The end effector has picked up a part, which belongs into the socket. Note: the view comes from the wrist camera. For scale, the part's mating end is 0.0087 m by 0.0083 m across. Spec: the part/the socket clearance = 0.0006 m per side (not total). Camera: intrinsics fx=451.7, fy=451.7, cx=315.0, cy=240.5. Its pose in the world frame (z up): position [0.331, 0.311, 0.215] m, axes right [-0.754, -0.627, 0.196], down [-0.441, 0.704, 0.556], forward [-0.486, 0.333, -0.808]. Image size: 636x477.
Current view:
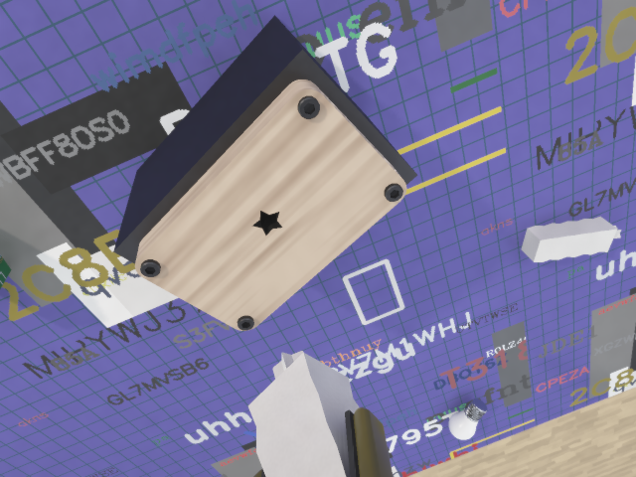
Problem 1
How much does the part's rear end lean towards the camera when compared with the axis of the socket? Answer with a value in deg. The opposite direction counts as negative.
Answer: 4

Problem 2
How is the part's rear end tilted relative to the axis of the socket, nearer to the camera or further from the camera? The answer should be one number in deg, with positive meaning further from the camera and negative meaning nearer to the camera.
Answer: -4

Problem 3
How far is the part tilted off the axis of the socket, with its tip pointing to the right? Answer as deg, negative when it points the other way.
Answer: -5

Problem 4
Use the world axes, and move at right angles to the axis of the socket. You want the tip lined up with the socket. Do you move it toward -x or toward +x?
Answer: +x

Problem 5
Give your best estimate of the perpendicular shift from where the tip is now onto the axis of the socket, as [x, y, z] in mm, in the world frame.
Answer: [2.0, -4.5, 0.0]

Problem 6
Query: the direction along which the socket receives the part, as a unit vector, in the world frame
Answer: [0.00, 0.00, -1.00]

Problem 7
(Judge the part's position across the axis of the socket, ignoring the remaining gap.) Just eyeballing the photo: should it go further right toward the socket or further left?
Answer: It should go further right.

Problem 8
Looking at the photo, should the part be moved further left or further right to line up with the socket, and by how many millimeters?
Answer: Further right, 1.9 mm

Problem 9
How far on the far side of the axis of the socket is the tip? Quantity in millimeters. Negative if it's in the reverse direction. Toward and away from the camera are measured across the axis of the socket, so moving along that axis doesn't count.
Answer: 4.6

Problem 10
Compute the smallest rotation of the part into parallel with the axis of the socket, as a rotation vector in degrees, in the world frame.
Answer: [-6, 1, 0]

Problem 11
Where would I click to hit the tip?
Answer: (290, 362)

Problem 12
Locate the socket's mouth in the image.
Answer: (268, 222)

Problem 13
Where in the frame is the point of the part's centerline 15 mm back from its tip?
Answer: (305, 410)

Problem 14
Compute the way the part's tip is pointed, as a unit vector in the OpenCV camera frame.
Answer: [-0.27, -0.49, 0.83]

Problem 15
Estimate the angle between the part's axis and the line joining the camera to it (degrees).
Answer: 46°

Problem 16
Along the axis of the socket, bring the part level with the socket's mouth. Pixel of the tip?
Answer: (265, 234)

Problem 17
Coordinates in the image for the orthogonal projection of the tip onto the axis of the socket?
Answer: (295, 348)
